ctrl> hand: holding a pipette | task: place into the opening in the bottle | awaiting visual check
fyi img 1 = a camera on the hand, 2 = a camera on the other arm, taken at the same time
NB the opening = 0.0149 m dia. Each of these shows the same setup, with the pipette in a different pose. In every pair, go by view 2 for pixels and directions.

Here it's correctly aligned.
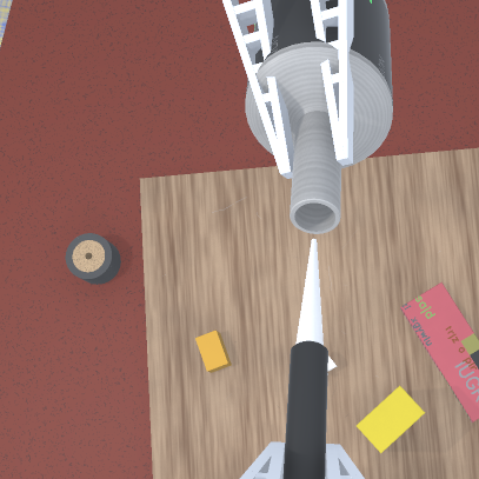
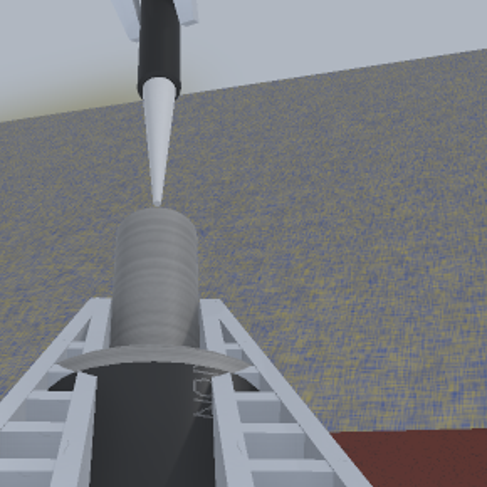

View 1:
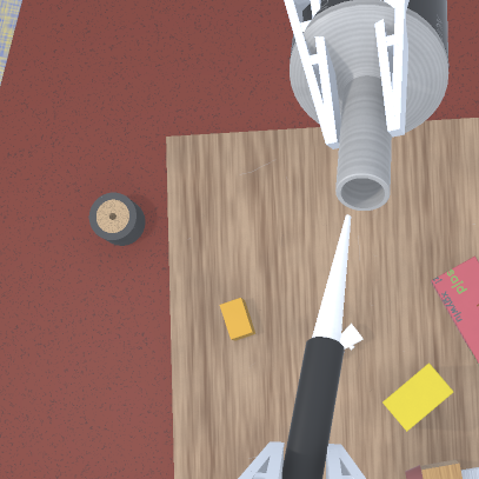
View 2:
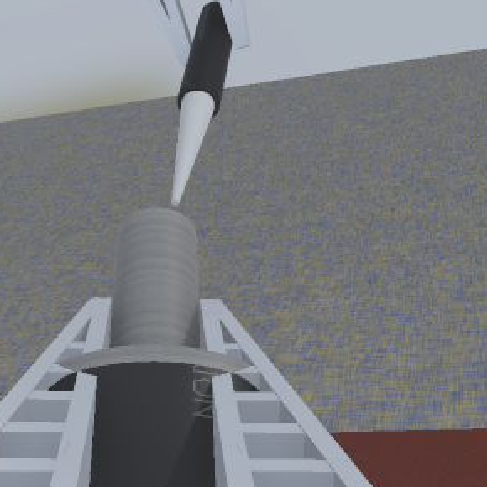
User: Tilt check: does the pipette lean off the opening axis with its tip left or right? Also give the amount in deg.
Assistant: left, 8°
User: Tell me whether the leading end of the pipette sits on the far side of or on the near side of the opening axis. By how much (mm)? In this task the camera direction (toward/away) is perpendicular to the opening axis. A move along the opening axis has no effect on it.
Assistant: near side, 1 mm
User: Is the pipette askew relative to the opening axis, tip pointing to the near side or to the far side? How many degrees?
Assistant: near side, 6°
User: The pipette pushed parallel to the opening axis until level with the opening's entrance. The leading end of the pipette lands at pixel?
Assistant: (175, 231)
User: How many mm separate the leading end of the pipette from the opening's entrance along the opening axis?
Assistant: 10 mm

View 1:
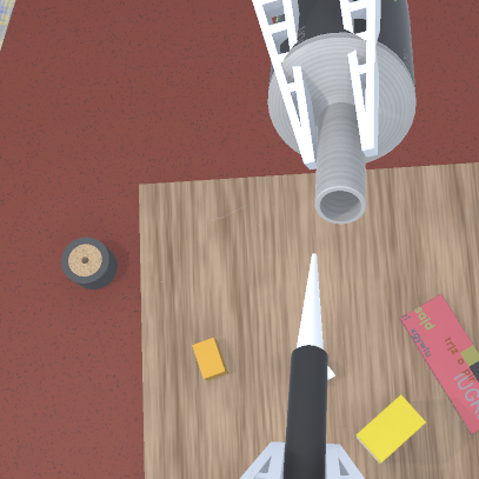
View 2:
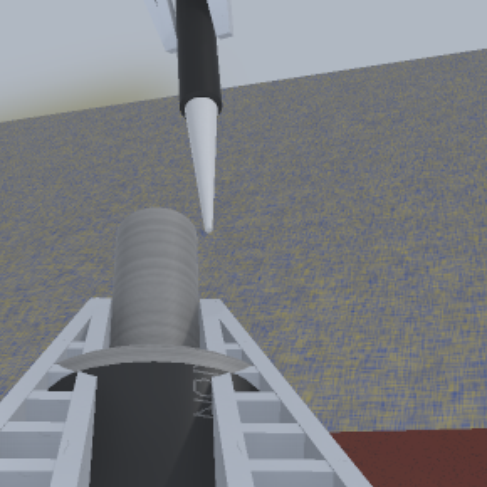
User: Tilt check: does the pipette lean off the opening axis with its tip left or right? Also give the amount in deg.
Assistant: right, 1°
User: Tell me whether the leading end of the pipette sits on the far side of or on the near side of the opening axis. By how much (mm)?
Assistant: far side, 10 mm
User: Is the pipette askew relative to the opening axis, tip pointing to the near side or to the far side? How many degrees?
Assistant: far side, 4°
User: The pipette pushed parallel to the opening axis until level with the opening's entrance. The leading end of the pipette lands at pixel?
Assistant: (210, 265)
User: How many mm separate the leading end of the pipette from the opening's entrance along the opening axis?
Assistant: 12 mm

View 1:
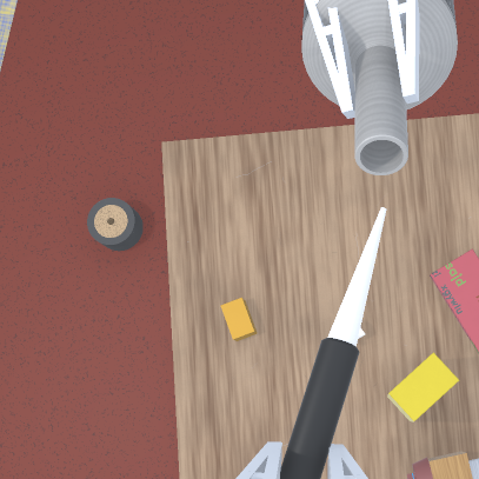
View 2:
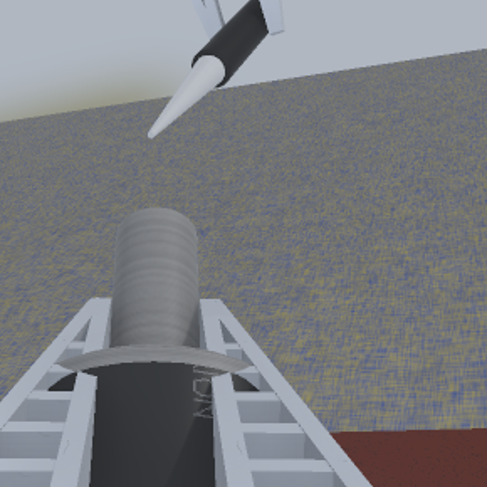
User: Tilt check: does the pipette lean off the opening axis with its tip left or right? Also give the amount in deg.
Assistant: left, 21°
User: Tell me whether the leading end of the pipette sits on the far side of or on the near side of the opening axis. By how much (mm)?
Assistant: near side, 6 mm
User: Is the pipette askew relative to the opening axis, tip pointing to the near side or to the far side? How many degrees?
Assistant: near side, 12°
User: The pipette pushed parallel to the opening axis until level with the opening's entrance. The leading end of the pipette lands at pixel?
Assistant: (148, 216)
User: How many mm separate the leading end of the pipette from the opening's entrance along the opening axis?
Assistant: 29 mm
